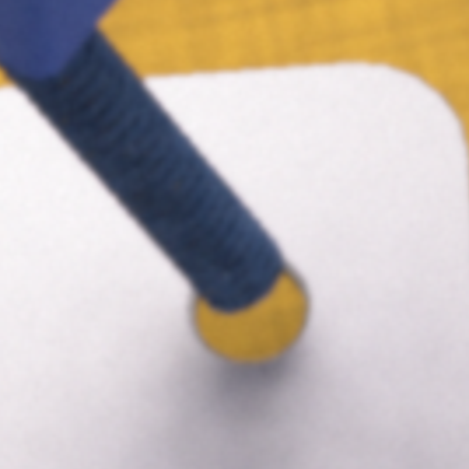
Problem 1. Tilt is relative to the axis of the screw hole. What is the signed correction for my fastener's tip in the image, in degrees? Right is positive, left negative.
-20°
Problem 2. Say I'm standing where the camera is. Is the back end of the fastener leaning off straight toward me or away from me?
Away
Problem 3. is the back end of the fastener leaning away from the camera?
yes
